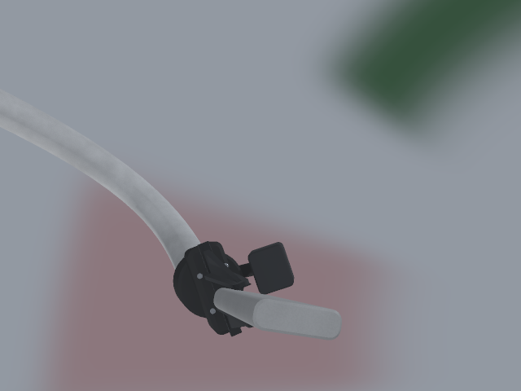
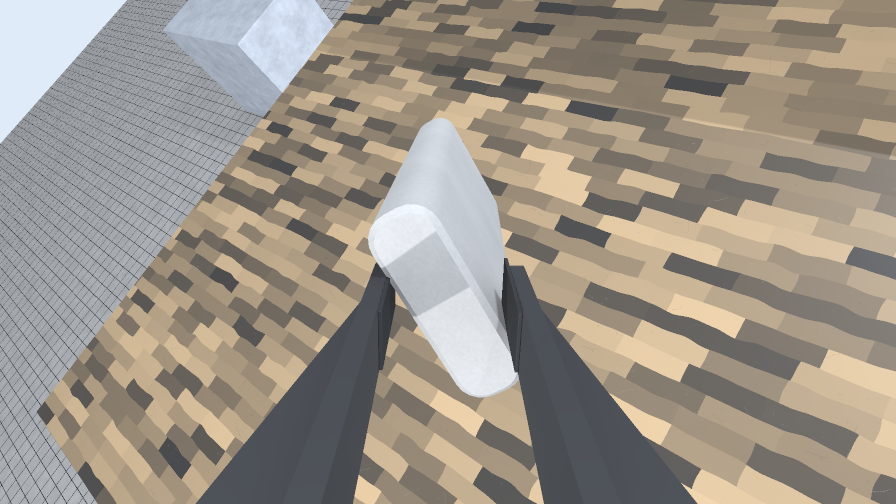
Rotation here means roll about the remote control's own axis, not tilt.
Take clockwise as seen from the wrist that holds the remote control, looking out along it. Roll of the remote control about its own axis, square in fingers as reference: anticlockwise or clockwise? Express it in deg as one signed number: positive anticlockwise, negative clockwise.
31
